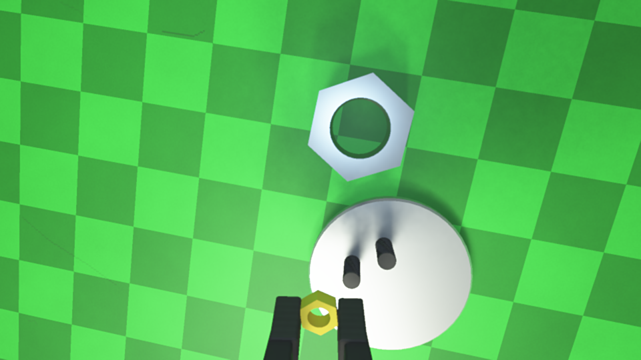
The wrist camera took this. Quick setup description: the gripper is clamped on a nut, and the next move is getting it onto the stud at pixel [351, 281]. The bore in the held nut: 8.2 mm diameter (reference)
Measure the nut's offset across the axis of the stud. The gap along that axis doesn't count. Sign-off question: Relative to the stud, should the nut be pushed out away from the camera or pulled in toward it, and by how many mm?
In toward the camera, 3 mm

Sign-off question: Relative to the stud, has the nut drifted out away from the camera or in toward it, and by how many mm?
Out away from the camera, 3 mm

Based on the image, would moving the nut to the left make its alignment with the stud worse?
Yes

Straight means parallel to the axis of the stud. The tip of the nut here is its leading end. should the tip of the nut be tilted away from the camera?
yes

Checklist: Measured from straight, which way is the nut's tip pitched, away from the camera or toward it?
The tip is pitched 5.9° toward the camera.
